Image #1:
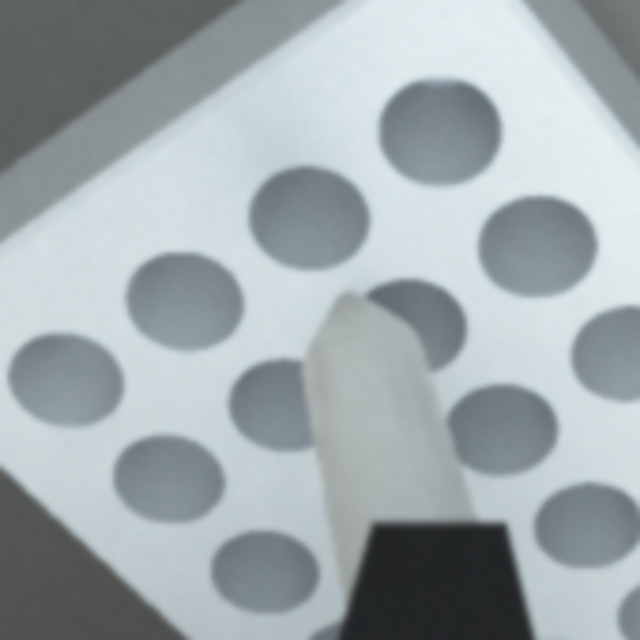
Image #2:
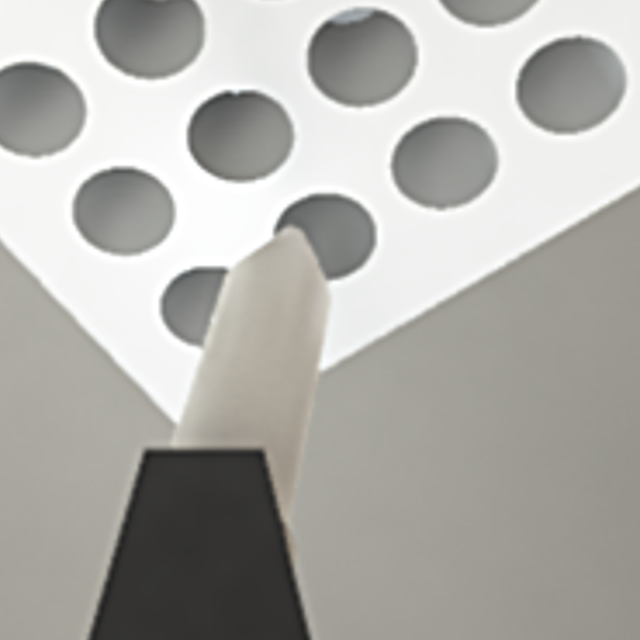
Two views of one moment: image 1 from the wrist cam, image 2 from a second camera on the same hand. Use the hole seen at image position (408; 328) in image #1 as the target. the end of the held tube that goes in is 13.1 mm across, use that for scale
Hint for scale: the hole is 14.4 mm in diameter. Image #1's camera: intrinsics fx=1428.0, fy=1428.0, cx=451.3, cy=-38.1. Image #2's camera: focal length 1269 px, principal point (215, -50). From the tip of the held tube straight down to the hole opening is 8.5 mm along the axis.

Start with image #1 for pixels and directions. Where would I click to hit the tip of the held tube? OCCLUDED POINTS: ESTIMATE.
(347, 302)

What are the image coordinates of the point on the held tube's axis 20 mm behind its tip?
(375, 413)

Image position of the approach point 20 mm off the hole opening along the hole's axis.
(404, 440)

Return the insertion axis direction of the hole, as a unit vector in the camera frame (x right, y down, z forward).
[0.00, -0.37, 0.93]

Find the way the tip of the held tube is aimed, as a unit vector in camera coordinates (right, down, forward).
[-0.21, -0.34, 0.92]

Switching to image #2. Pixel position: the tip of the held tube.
(292, 237)

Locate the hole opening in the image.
(240, 137)

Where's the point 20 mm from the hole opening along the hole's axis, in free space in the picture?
(242, 224)

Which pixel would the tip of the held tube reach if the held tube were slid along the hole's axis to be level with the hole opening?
(289, 201)

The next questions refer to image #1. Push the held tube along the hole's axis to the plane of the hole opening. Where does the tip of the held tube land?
(352, 260)

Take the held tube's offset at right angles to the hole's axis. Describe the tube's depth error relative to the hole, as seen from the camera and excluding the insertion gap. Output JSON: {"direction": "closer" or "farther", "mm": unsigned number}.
{"direction": "closer", "mm": 9}

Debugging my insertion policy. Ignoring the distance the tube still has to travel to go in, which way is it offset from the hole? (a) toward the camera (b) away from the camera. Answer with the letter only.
a

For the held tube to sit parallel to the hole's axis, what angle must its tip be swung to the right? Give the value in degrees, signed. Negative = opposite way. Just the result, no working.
+12

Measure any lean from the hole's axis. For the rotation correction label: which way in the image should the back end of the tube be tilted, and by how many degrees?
Left, 12°

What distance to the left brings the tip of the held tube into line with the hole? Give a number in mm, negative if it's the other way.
-7

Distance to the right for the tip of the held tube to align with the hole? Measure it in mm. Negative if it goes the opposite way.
+7

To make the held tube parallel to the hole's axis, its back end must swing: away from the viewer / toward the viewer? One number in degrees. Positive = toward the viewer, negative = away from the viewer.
-2

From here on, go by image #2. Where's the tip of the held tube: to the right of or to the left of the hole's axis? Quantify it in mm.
6 mm right

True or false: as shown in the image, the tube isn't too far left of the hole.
True
